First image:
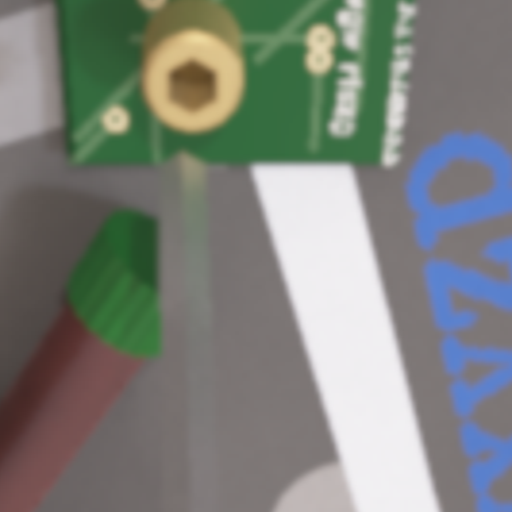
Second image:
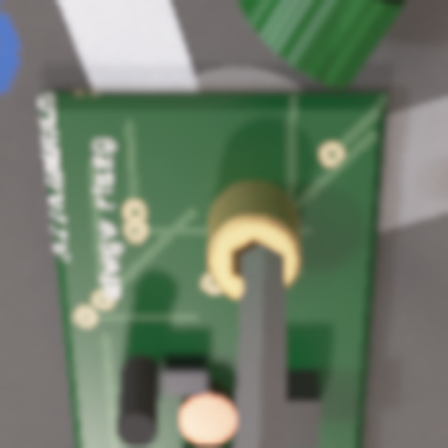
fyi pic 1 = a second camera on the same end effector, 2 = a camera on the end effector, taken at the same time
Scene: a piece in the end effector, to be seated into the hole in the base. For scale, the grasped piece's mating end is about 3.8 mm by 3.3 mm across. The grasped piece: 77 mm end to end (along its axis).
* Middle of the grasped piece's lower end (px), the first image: (182, 175)
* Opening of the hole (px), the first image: (192, 86)
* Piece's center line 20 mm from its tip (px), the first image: (186, 353)
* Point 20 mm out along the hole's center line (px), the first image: (191, 253)
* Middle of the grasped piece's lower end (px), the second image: (264, 265)
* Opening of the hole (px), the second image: (254, 262)
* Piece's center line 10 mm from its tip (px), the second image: (262, 344)
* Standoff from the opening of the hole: 5.8 mm
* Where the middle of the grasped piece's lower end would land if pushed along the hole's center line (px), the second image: (263, 222)
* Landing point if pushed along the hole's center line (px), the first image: (183, 130)
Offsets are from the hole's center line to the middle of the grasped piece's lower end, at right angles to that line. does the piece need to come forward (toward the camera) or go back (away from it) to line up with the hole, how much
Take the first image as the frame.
forward, 3.3 mm
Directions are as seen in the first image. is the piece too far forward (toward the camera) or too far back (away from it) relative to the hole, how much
too far back, 3.3 mm
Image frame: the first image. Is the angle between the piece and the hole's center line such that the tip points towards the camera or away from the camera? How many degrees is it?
0°
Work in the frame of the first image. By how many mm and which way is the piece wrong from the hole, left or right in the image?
0.6 mm left
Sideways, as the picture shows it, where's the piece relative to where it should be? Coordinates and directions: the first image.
Too far left
